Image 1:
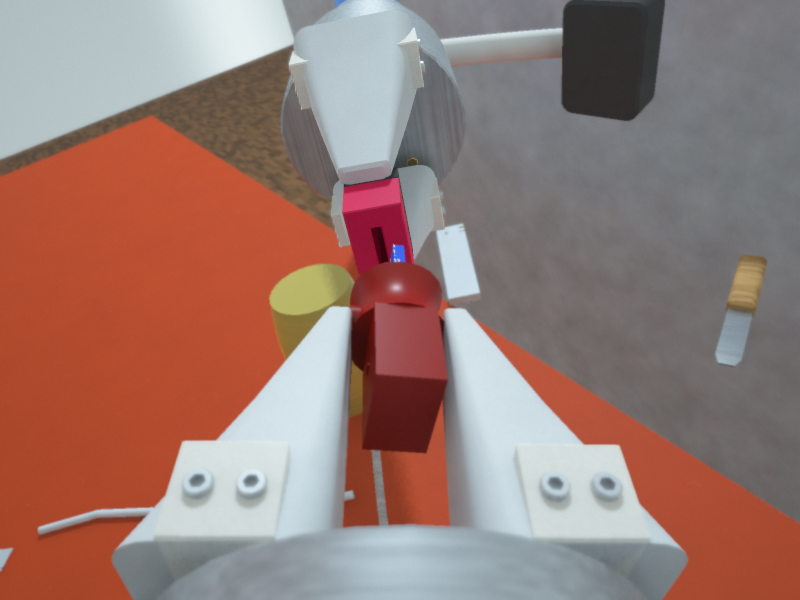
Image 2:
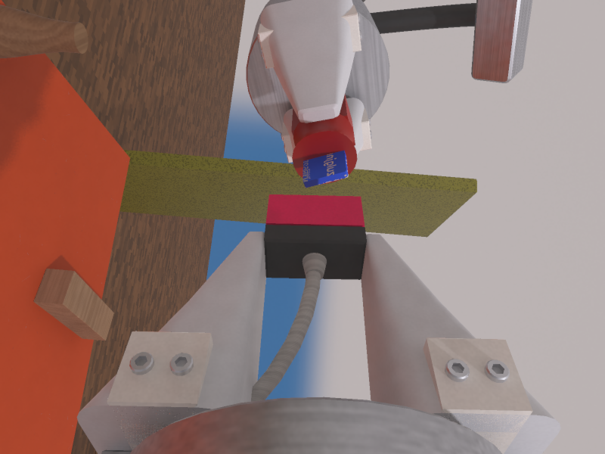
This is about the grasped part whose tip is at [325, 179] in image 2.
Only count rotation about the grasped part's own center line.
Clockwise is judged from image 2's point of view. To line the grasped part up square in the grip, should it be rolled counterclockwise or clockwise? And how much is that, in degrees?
Clockwise, 7°
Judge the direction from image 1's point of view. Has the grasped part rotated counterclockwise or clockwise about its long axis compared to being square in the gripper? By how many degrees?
Clockwise, 7°
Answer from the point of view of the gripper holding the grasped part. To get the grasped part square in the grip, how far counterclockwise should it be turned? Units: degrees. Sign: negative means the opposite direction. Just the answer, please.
+7
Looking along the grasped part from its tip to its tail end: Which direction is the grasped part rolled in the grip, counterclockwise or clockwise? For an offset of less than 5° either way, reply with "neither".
Counterclockwise
